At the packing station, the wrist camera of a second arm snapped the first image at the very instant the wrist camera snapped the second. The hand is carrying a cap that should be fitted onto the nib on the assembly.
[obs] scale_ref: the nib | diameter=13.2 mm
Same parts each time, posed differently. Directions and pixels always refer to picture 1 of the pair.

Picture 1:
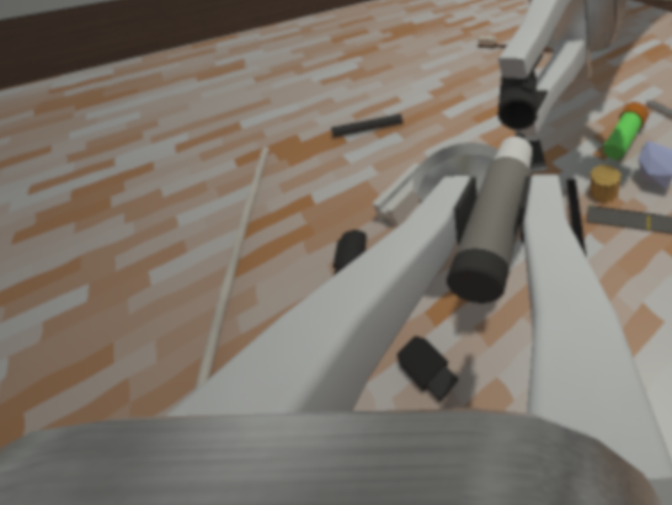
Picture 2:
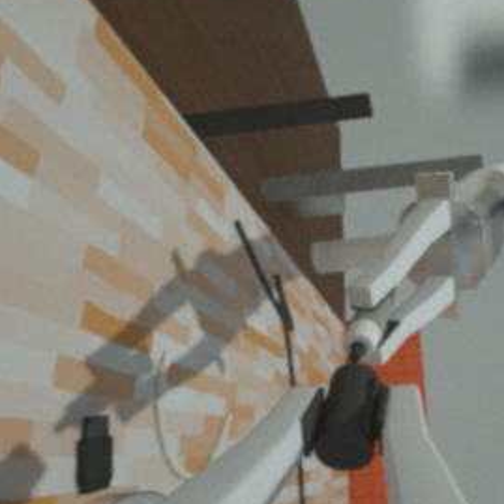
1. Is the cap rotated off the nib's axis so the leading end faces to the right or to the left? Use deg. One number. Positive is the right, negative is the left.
10
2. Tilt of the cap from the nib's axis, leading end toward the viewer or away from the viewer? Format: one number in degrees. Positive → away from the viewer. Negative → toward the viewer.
0
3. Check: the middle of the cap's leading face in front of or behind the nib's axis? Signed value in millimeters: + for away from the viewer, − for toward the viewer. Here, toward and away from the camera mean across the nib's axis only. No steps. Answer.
-1.7
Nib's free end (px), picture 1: (520, 136)
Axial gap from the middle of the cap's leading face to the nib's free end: 11.4 mm

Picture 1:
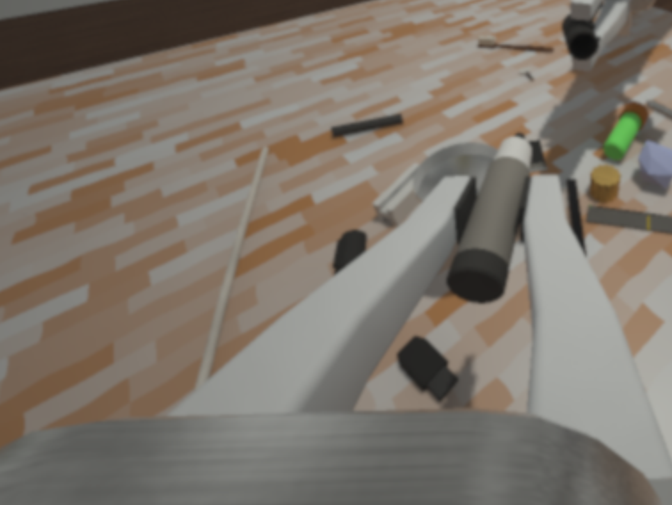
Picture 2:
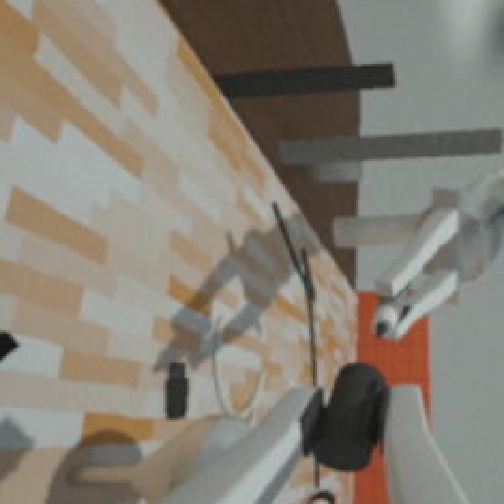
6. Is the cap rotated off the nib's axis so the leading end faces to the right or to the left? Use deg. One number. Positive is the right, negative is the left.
10
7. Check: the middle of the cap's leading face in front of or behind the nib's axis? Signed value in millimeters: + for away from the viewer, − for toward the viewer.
-13.3
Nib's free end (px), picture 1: (520, 136)
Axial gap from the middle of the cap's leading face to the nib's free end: 70.0 mm

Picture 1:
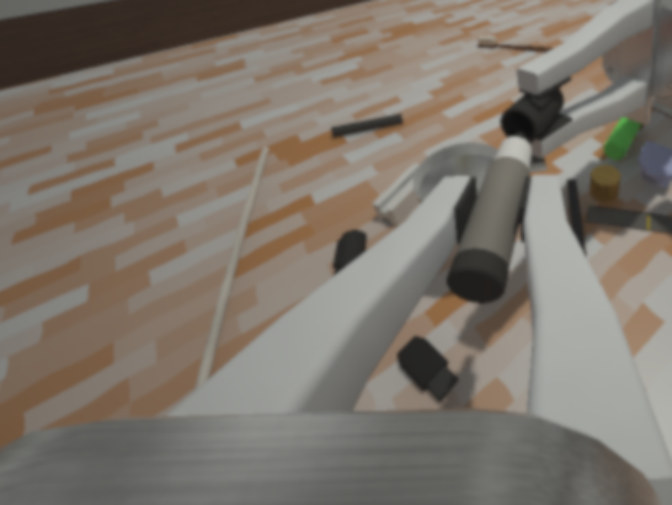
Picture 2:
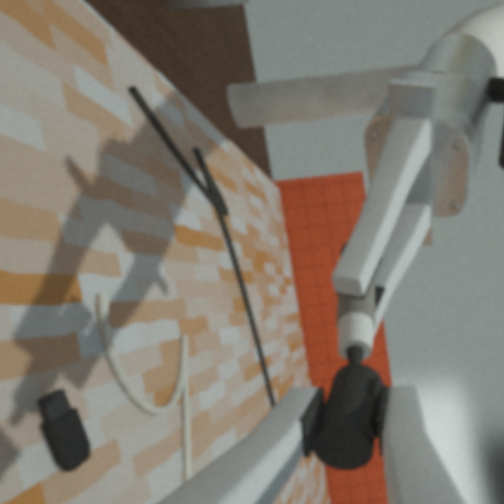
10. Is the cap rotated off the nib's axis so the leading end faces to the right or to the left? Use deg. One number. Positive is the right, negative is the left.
-18
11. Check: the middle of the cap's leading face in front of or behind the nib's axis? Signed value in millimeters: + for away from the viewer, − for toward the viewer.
-0.7
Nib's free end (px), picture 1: (520, 136)
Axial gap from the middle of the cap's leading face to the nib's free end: 4.6 mm

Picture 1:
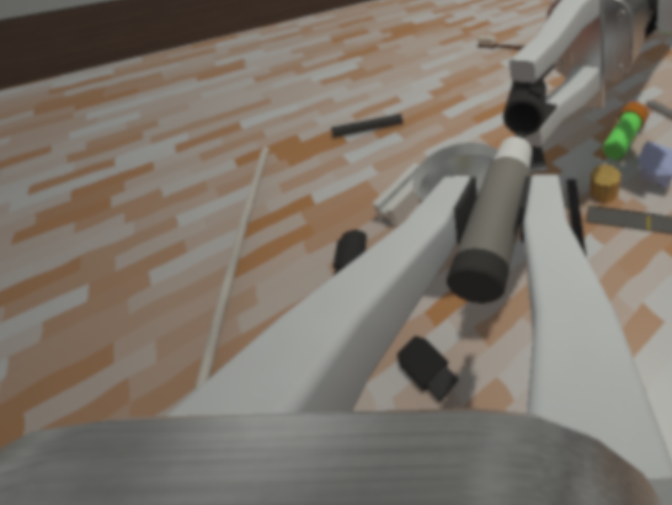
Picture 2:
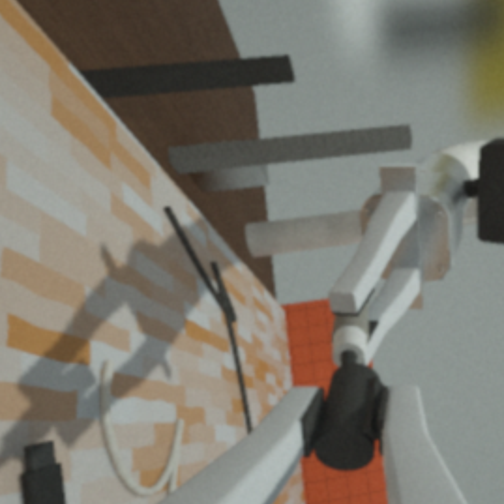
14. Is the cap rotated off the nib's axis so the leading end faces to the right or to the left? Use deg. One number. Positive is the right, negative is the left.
3
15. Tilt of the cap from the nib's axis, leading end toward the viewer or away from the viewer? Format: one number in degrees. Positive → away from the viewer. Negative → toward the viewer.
-7
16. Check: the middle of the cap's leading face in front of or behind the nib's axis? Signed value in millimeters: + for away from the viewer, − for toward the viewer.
-3.1
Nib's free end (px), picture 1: (520, 136)
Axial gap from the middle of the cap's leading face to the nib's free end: 8.3 mm

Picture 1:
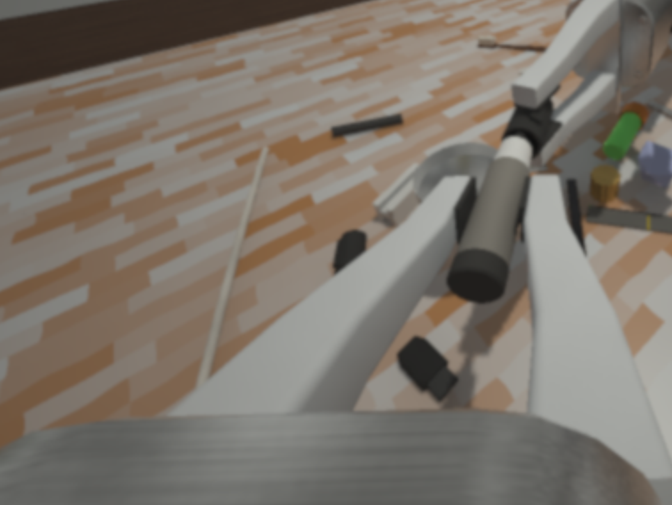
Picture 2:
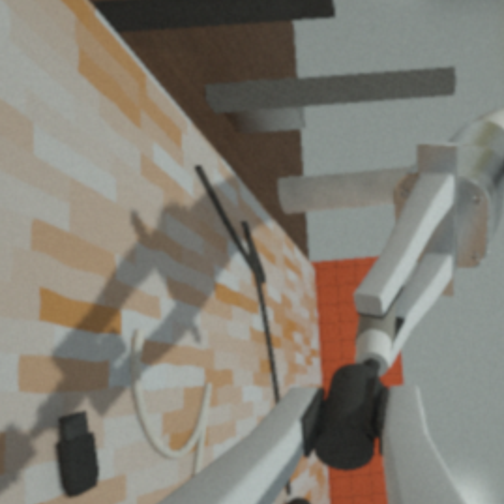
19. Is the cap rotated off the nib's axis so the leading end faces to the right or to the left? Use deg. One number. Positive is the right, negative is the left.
-3
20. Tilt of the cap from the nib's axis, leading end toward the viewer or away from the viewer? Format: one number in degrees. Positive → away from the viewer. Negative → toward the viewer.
1
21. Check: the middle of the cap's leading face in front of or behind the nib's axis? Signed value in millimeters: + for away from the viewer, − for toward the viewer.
4.2
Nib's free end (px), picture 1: (520, 136)
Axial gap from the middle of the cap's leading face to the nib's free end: 0.6 mm

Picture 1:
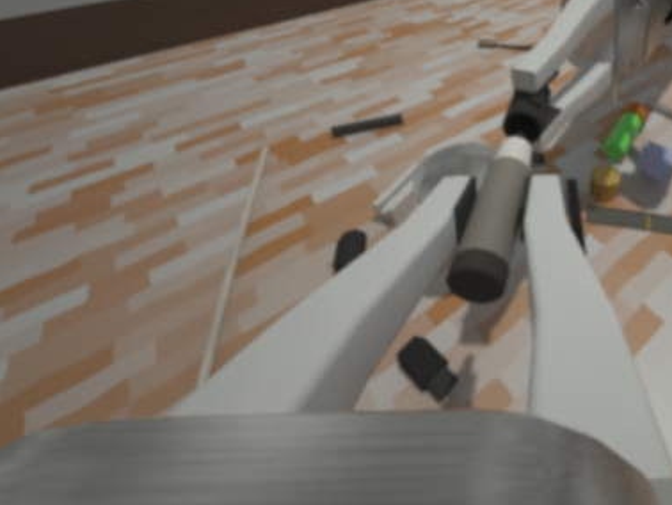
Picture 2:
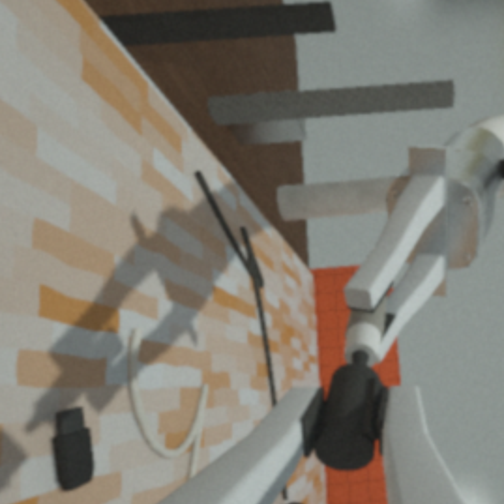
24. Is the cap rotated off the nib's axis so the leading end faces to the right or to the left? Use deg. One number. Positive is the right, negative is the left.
0
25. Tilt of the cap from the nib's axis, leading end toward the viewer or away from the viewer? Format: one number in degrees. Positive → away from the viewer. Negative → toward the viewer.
0
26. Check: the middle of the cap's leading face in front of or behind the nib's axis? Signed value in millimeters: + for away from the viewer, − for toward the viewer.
0.0
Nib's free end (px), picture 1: (520, 136)
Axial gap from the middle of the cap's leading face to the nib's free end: 5.6 mm
